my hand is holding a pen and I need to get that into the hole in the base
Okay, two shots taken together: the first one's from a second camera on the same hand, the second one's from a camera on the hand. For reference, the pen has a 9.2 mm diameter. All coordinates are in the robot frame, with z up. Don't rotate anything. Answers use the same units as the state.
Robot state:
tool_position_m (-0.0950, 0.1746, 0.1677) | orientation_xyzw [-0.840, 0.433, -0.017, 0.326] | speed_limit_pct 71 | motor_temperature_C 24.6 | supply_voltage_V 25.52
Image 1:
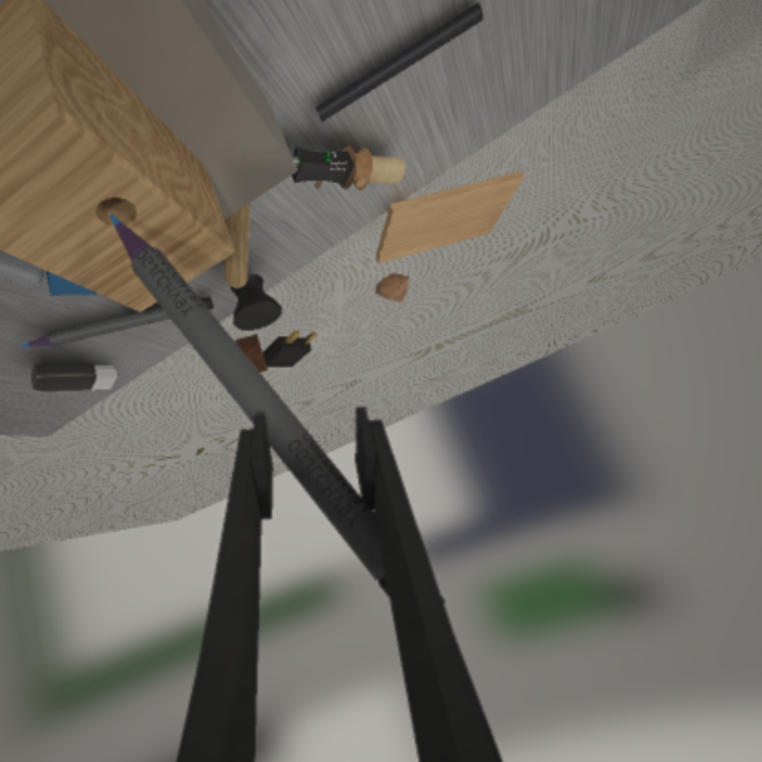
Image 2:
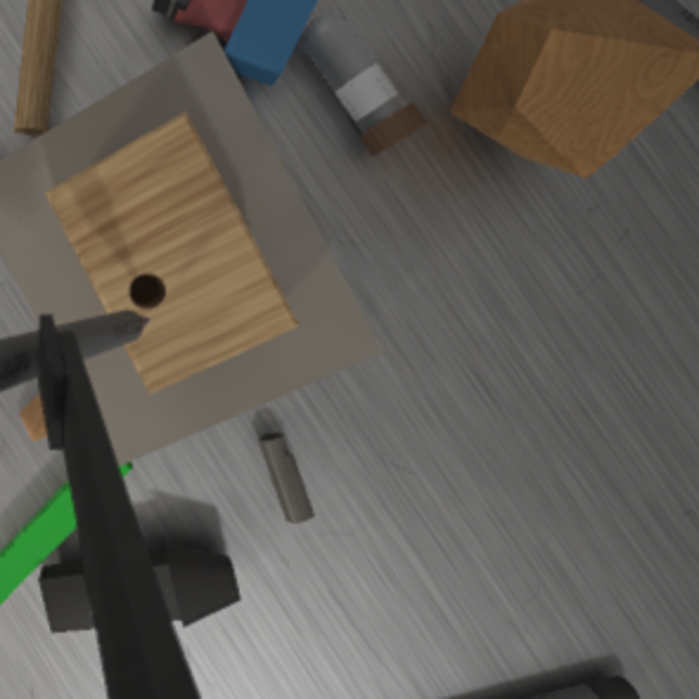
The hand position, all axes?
(-0.0950, 0.1746, 0.1677)
